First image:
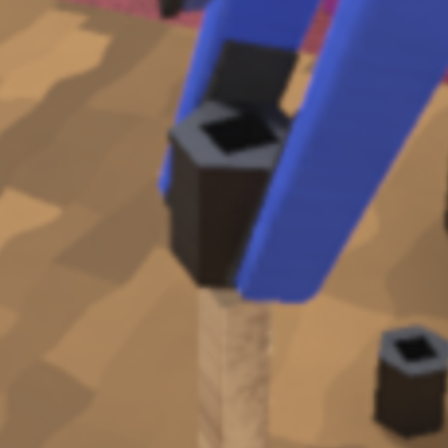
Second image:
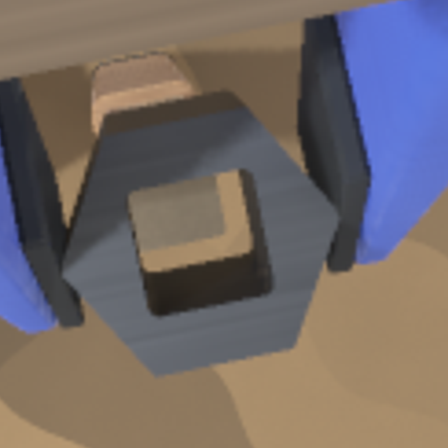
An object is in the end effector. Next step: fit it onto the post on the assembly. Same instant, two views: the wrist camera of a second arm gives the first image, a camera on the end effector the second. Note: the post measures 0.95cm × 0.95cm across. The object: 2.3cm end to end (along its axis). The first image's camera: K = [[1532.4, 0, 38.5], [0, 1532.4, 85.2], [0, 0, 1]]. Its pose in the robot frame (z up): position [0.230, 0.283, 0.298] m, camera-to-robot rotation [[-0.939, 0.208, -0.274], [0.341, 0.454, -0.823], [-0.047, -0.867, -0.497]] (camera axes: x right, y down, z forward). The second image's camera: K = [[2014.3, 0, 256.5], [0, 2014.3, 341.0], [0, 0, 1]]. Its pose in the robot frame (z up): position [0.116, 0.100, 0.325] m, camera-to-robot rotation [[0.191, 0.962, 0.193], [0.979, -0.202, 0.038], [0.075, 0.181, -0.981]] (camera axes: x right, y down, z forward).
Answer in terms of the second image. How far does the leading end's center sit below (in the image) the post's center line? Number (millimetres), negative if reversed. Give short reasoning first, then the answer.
Leading end at [188, 208], post at [166, 194]
Gap along the axis ≈ 7.3 mm
Pushed straight on, it lands at [184, 198]
Its miss has a component of 4.4 px toward the bottom of the picture
Scale that way ≈ 10.94 px/mm
Offset = 4.4 / 10.94 = 0.4 mm
=> 0.4
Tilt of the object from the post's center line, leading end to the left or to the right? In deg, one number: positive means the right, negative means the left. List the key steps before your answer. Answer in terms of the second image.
Leading end at [188, 208]
20 mm back along its center line: [198, 238]
If it were straight, that would be at [198, 238]
The difference has a component of 0.0 px to the left
At about 12.84 px/mm, that's 0.0 / 12.84 = 0.0 mm
Its rear end leans asin(0.0 / 20) = 0° that way
=> 0
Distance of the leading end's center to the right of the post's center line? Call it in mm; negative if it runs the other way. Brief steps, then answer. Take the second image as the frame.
Leading end at [188, 208], post at [166, 194]
Gap along the axis ≈ 7.3 mm
Pushed straight on, it lands at [184, 198]
Its miss has a component of 18.3 px to the right
Scale that way ≈ 10.98 px/mm
Offset = 18.3 / 10.98 = 1.7 mm
=> 1.7
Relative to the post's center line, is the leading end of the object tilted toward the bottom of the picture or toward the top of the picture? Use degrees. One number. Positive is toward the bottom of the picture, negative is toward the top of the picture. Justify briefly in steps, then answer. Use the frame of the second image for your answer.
Leading end at [188, 208]
20 mm back along its center line: [198, 238]
If it were straight, that would be at [198, 238]
The difference has a component of 0.0 px toward the top of the picture
At about 12.75 px/mm, that's 0.0 / 12.75 = 0.0 mm
Its rear end leans asin(0.0 / 20) = 0° that way
=> 0
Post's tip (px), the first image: [236, 285]
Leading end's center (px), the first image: [237, 255]
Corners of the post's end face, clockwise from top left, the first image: [197, 276], [248, 263], [275, 295], [222, 309]
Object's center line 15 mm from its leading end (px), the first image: [238, 178]
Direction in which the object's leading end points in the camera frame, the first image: [0.05, 0.87, 0.50]
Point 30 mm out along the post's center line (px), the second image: [178, 237]
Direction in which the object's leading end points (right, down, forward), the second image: [-0.08, -0.18, 0.98]
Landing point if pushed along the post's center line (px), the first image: [236, 292]
